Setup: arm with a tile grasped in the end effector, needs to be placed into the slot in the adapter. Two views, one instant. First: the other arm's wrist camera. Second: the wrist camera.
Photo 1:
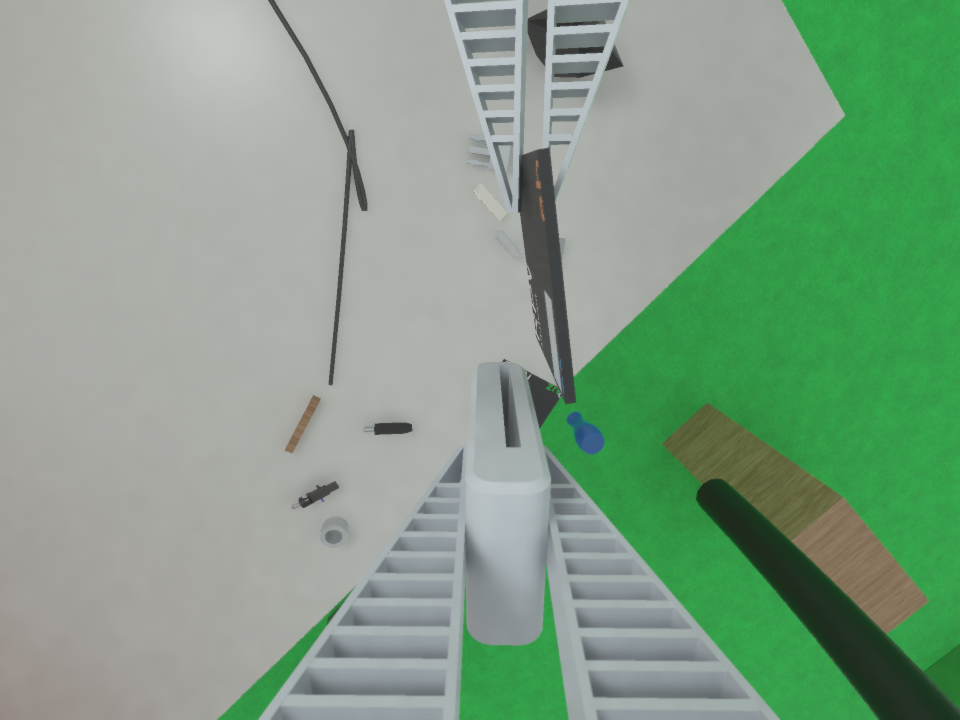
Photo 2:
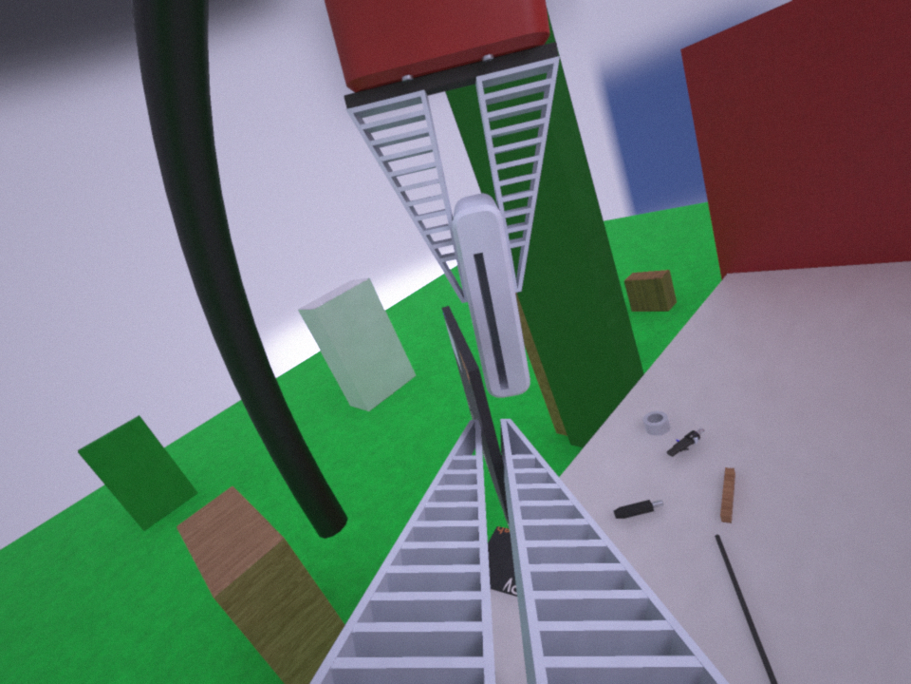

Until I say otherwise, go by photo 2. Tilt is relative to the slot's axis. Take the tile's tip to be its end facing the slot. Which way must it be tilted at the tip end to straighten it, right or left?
right
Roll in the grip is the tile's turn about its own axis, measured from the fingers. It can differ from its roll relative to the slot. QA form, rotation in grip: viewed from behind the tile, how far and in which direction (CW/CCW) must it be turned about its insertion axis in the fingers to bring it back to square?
12° CW
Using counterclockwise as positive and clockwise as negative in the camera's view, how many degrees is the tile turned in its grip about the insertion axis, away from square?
+12°
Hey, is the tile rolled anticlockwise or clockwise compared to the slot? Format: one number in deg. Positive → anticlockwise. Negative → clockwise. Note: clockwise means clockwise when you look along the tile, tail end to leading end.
2
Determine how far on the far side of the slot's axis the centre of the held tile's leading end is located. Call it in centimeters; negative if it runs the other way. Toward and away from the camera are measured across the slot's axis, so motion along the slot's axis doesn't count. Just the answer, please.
2.2
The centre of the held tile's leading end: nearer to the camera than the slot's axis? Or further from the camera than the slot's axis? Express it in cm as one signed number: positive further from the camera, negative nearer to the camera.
2.2
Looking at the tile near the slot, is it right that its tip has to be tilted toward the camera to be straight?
Yes
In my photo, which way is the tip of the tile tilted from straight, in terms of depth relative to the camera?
Away from the camera
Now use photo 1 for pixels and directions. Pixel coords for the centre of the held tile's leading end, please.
[552, 364]
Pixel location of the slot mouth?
[507, 398]
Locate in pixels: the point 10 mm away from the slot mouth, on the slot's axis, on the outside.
[508, 371]
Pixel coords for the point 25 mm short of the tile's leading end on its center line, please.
[545, 301]
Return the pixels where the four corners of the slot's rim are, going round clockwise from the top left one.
[499, 364], [509, 364], [521, 447], [506, 447]
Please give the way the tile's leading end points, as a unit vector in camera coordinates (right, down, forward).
[0.16, 0.92, 0.35]
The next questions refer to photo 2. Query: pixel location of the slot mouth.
[492, 325]
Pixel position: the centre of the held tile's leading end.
[463, 373]
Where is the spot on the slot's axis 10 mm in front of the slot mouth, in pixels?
[493, 333]
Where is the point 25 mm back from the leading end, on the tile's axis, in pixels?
[472, 396]
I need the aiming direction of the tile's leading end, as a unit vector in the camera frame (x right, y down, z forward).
[-0.13, -0.32, 0.94]
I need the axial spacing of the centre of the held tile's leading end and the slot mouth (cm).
0.6
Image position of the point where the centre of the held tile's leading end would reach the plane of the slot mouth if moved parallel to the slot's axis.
[463, 368]
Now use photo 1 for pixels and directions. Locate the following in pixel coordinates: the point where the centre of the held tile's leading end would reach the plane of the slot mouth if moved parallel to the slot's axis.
[551, 378]
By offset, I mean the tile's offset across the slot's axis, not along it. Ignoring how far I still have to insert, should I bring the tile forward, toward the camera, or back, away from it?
I should bring it forward.
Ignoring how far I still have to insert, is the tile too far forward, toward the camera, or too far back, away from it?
It's too far back.
